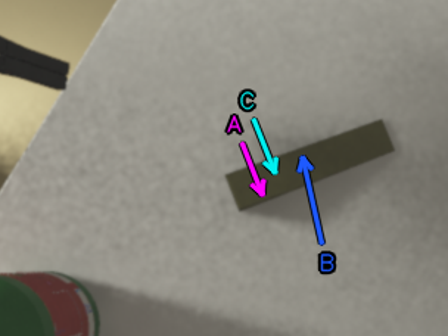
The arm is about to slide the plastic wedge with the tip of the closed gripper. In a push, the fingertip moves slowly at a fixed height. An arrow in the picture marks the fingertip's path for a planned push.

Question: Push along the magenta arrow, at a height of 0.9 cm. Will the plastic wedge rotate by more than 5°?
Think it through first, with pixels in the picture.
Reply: The push goes from (242, 143) to (262, 194).
In the picture, it goes mostly down.
The center of mass is at (290, 171).
The push's line passes left of the center of mass.
Pushing down, left of the center of mass, turns it counterclockwise.
Answer: Yes
